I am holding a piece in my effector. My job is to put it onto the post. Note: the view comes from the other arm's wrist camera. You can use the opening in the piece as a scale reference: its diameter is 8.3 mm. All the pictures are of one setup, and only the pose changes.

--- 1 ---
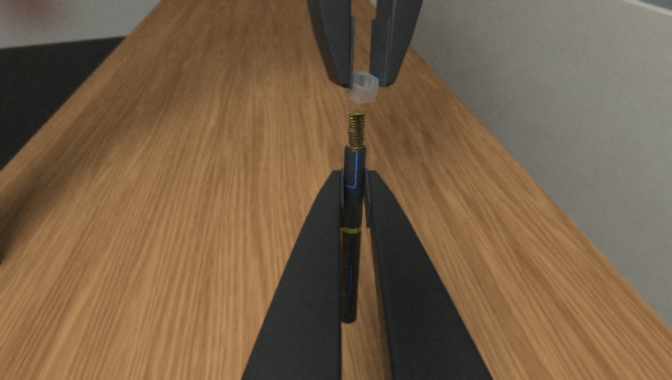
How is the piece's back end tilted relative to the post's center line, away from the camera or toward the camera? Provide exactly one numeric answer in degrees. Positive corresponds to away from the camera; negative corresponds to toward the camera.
-28
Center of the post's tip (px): [357, 111]

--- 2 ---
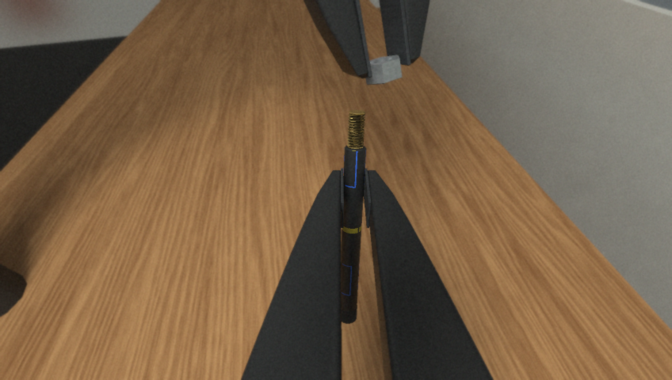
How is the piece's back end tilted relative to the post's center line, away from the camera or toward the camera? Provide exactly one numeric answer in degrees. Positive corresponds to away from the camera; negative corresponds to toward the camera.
-6
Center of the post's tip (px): [357, 111]

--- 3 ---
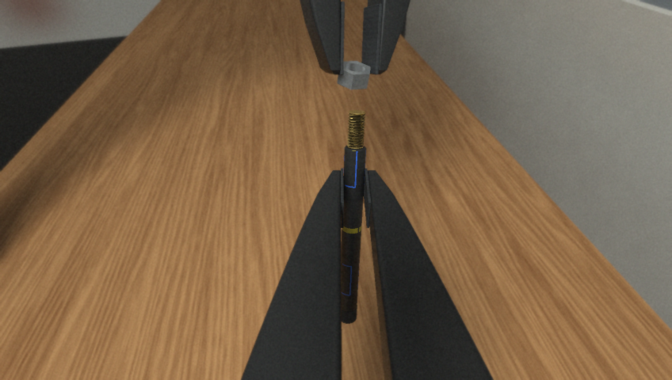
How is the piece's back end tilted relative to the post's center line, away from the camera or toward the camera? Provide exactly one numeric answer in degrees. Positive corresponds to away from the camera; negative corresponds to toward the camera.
-18
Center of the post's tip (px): [357, 111]

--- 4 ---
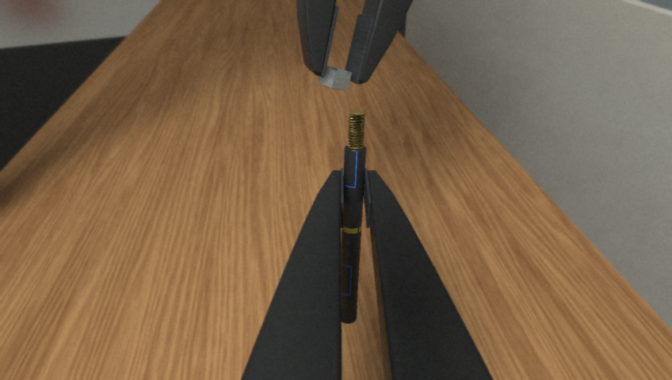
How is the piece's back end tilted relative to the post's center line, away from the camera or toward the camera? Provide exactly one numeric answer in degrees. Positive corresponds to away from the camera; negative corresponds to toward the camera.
-2
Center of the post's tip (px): [357, 111]

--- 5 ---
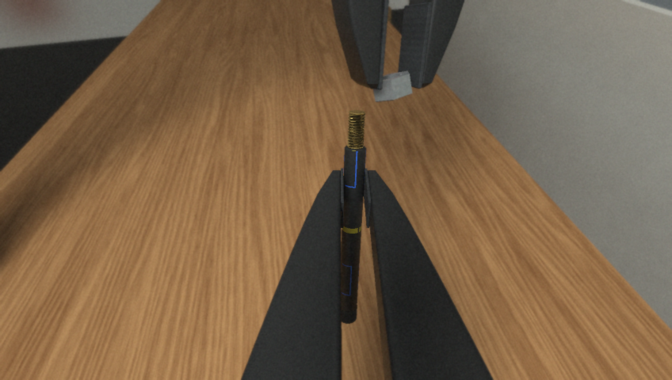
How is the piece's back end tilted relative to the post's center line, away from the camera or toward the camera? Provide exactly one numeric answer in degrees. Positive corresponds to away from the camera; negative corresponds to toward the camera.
-3
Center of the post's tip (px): [357, 111]

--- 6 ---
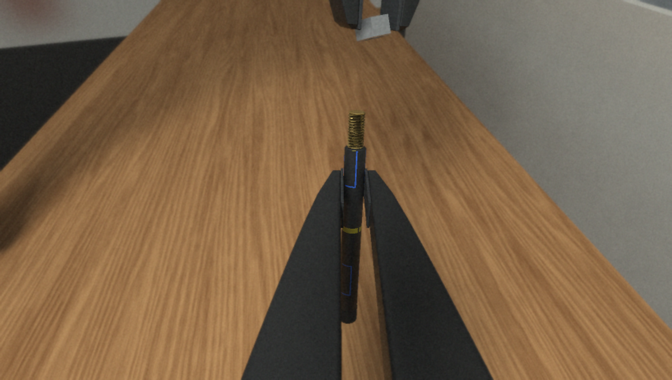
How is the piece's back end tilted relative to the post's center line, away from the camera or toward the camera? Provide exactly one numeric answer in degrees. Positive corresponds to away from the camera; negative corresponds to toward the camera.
2
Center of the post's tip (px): [357, 111]

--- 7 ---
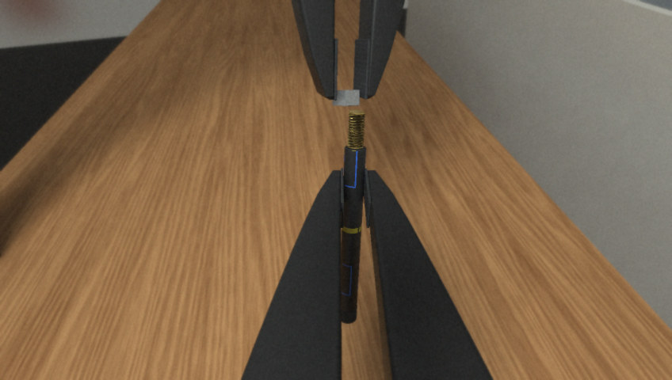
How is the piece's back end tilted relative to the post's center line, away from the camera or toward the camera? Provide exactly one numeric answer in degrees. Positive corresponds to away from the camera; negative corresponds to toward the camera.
5
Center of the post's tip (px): [357, 111]

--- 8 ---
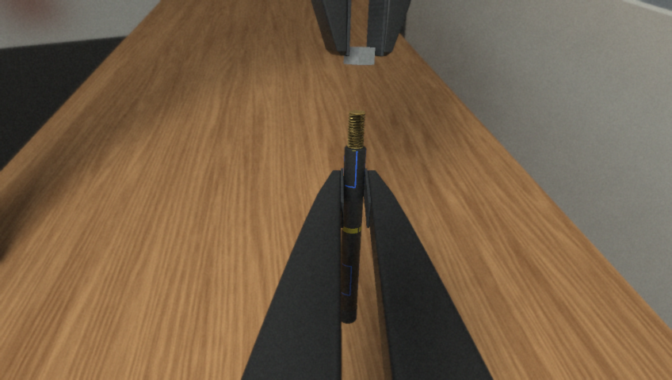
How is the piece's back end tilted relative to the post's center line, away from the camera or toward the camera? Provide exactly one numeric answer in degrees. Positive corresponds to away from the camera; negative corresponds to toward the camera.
0
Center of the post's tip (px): [357, 111]
